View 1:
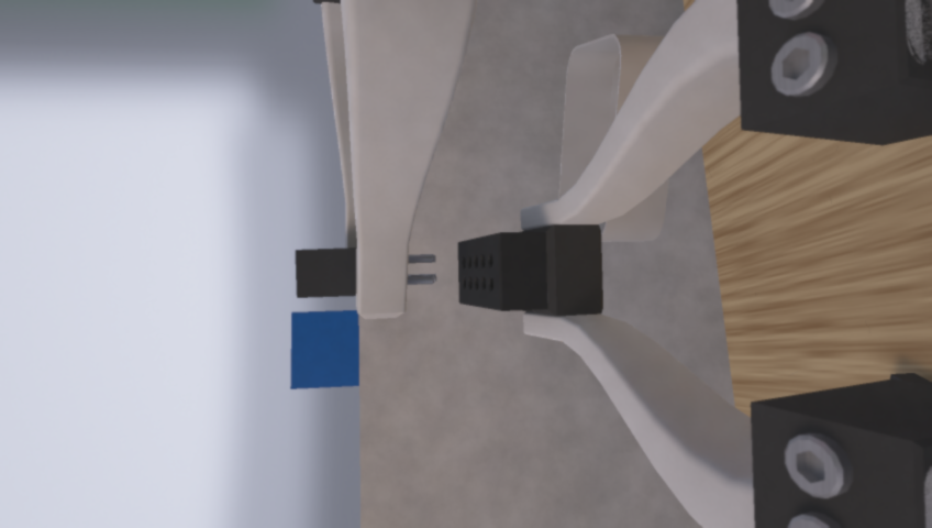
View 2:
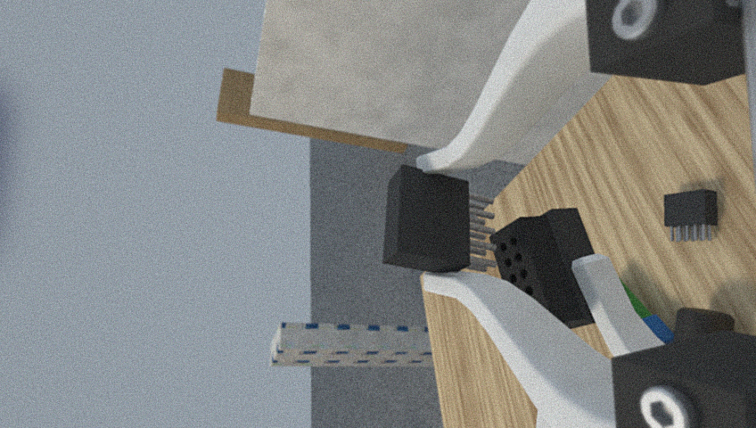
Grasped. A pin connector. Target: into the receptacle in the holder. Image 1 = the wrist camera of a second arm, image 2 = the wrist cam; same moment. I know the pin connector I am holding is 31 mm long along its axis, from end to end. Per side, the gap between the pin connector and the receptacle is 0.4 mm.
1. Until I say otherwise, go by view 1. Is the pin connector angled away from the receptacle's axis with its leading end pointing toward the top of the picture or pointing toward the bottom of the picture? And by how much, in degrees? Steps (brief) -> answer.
Leading end at (434, 268)
30 mm back along its center line: (316, 272)
If it were straight, that would be at (312, 271)
The difference has a component of 1.3 px toward the bottom of the picture
At about 4.05 px/mm, that's 1.3 / 4.05 = 0.3 mm
Its rear end leans asin(0.3 / 30) = 1° that way, so its leading end points toward the top of the picture
=> Up, 1 degree
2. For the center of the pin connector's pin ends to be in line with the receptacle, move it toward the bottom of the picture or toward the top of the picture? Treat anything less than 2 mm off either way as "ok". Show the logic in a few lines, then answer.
Leading end at (434, 268), receptacle at (476, 272)
Gap along the axis ≈ 6.9 mm
Pushed straight in, it lands at (460, 267)
Its miss has a component of 4.9 px toward the top of the picture
Scale that way ≈ 4.05 px/mm
Offset = 4.9 / 4.05 = 1.2 mm
=> ok
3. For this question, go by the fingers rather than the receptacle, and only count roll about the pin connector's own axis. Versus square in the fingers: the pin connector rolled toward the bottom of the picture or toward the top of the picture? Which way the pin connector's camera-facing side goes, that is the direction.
Up
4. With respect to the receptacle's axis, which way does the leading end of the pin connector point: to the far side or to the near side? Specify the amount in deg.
Near side, 16 degrees
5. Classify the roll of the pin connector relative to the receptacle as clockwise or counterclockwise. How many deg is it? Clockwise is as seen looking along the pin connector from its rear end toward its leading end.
Clockwise, 1 degree
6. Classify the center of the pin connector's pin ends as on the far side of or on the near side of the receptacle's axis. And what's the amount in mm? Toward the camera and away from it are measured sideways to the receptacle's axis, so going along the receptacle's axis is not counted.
Far side, 13.2 mm
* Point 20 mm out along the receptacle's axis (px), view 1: (391, 274)
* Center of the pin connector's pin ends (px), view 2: (488, 234)
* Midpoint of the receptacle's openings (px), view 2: (517, 276)
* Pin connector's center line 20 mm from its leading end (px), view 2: (428, 221)
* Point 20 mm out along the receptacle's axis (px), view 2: (461, 283)
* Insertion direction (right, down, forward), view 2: [0.92, -0.04, 0.39]
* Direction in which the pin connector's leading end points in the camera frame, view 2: [0.94, 0.21, 0.27]
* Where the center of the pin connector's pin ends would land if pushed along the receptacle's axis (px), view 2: (507, 233)
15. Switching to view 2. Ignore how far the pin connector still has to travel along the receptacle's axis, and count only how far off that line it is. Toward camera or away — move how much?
2.2 mm toward the camera.
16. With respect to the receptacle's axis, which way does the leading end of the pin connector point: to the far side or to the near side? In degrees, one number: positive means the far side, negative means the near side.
-5
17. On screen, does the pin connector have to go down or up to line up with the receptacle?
Down
